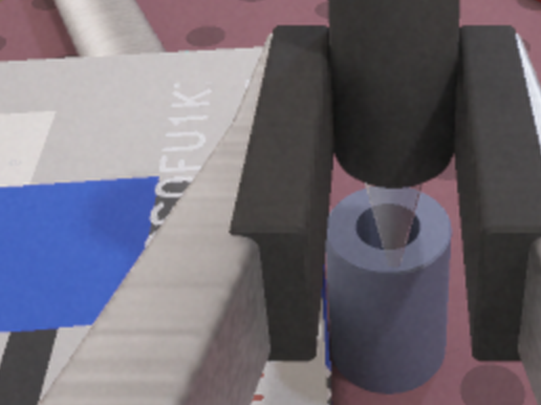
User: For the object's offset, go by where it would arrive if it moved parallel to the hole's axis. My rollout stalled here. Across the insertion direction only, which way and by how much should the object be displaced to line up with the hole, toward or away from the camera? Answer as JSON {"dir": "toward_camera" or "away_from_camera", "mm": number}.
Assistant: {"dir": "away_from_camera", "mm": 10.8}
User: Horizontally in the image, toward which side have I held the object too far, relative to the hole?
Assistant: The right.
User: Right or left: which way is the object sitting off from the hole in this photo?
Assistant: right
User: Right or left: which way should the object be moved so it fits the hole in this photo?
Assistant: left
